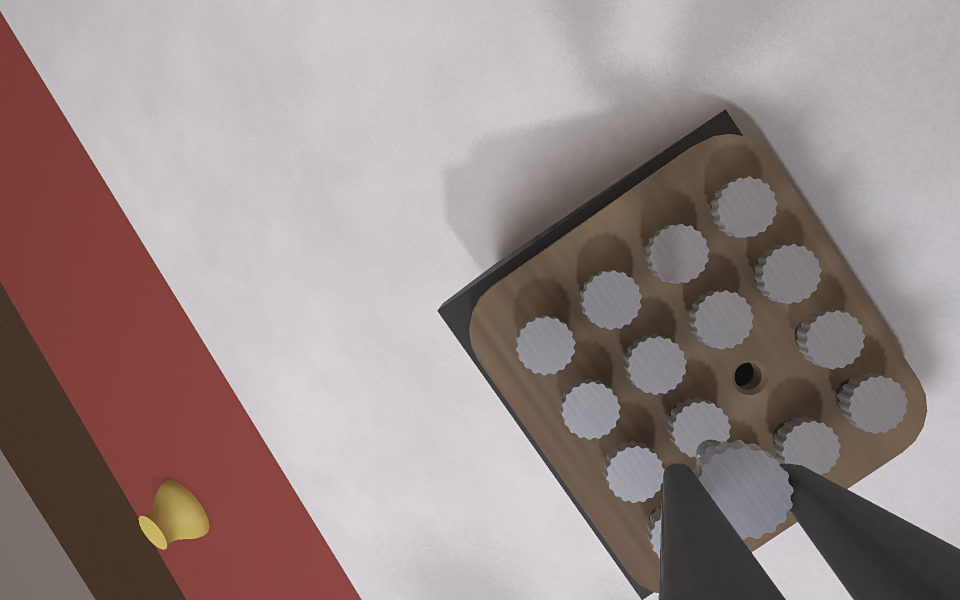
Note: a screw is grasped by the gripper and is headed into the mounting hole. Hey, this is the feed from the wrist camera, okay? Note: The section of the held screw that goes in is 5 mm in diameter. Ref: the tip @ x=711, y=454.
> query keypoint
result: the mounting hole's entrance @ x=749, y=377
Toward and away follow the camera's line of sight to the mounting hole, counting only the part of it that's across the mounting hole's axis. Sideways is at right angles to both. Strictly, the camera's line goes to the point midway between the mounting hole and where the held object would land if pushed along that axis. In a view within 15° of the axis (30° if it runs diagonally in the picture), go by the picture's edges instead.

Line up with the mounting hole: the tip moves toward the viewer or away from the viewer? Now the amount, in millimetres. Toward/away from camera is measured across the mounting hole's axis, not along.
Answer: 15.9 mm away

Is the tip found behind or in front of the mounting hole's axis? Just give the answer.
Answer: In front

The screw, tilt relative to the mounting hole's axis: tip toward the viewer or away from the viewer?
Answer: Away

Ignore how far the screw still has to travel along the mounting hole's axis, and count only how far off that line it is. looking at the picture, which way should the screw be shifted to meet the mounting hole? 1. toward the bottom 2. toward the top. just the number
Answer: 2
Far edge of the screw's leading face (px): x=724, y=462
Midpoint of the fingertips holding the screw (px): x=731, y=476
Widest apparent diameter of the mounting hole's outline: 28 px
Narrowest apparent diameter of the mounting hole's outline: 27 px
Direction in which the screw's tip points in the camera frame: [0.15, -0.01, 0.99]
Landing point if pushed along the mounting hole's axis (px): x=649, y=400
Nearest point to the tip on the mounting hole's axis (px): x=849, y=422
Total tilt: 10 degrees
